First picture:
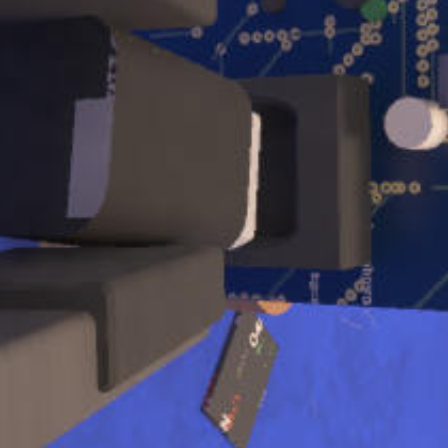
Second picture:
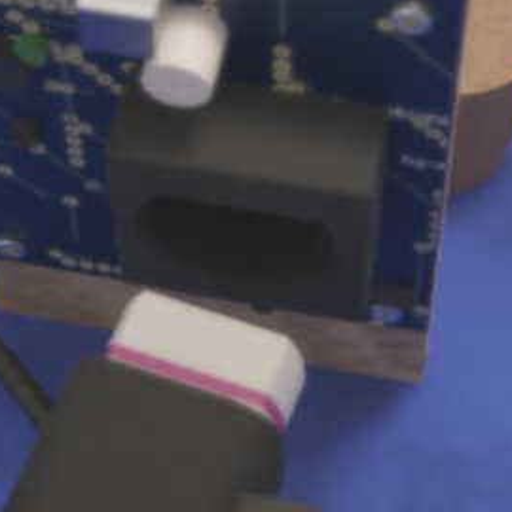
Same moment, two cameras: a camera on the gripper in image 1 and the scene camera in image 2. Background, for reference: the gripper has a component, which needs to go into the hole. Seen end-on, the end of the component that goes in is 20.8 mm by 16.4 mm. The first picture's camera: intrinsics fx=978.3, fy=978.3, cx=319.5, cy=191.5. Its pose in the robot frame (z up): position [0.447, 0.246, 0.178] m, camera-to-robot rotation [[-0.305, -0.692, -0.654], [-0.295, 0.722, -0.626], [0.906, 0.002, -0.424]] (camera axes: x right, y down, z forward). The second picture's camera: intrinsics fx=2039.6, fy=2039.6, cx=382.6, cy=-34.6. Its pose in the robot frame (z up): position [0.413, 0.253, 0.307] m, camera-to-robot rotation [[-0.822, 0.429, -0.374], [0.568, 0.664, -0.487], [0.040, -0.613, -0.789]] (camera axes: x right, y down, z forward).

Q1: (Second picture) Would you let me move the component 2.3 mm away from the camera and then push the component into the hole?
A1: No. Tilt the component's tail end 9° right, pivoting on its tip. Then make that move, and push it straight in.

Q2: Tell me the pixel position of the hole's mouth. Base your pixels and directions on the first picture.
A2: (254, 172)

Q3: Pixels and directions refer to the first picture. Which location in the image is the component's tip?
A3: (222, 178)

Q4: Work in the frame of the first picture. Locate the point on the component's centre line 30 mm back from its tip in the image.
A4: (88, 140)

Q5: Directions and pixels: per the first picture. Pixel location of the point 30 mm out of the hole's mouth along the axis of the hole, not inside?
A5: (139, 176)

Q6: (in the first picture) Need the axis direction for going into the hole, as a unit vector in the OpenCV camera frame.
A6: [0.42, -0.03, 0.91]

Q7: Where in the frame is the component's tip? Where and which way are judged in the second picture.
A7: (217, 339)

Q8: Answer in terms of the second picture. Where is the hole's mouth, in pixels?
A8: (238, 242)

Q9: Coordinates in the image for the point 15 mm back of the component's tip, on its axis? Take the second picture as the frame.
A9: (163, 460)

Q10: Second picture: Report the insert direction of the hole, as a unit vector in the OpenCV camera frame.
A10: [0.17, -0.77, 0.61]

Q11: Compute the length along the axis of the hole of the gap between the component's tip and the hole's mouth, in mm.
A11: 13.4 mm

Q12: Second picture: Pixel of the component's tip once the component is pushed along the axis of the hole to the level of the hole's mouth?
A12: (243, 233)

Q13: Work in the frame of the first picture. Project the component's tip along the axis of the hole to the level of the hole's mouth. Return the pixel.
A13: (266, 176)

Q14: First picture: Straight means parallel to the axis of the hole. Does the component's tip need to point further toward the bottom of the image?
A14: No
